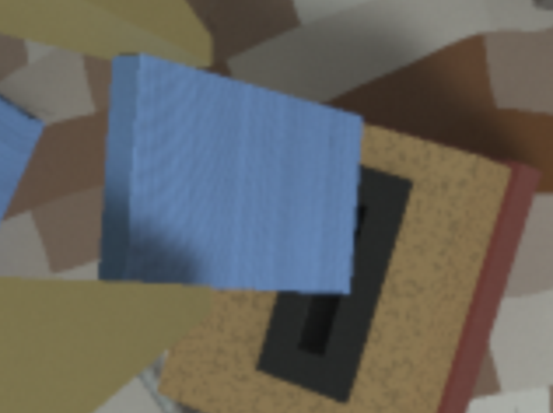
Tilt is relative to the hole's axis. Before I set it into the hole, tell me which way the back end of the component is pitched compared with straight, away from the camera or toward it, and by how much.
Away from the camera by 11°

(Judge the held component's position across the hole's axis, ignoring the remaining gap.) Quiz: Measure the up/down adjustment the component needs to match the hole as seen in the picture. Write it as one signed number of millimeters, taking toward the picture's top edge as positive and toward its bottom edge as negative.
-11.6 mm

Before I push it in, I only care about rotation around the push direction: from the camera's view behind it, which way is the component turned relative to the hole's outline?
Counterclockwise

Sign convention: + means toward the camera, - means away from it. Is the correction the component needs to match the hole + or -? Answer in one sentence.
The correction is -.

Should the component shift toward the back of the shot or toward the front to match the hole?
Toward the back

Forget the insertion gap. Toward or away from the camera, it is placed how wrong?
Too much toward the camera

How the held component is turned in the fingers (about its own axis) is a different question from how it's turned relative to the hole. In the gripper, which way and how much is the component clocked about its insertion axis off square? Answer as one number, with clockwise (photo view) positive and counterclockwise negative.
5°
